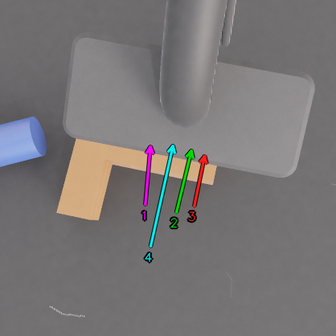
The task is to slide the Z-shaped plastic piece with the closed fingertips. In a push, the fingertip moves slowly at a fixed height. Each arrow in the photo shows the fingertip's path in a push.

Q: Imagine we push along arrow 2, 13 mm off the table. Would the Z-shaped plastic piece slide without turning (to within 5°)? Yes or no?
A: No
